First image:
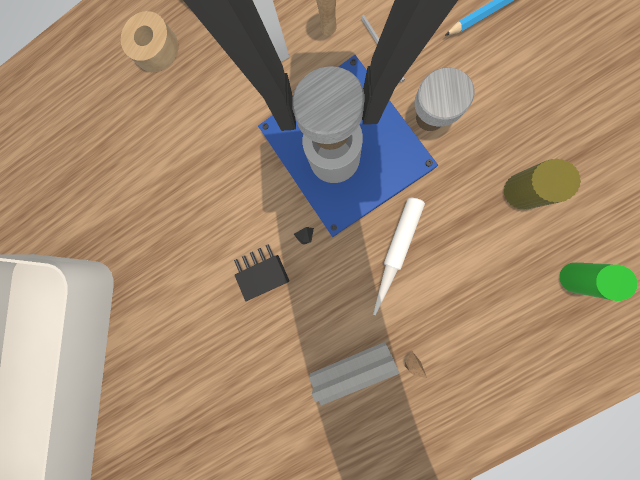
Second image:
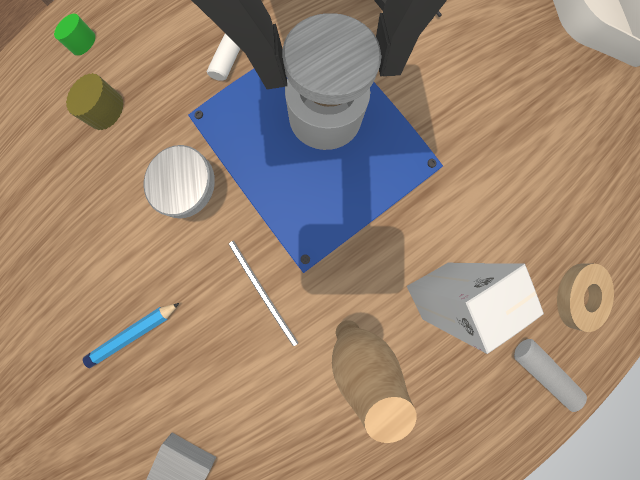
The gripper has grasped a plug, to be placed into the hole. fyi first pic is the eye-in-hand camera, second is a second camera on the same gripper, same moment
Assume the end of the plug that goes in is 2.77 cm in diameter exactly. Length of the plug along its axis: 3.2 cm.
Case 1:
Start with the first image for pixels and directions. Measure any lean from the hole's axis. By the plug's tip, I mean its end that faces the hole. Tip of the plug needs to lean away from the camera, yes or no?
Yes

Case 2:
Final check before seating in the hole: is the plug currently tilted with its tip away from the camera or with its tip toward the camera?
It is tilted with its tip 3.5° toward the camera.

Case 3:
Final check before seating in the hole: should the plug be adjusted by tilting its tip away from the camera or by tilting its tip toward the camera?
It should be adjusted by tilting its tip 3.5° away from the camera.

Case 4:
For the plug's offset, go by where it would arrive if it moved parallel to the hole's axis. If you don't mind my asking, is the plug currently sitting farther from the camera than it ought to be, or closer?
farther

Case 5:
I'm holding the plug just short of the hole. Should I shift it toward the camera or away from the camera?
I should shift it toward the camera.

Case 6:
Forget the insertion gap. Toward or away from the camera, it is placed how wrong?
Too far away from the camera
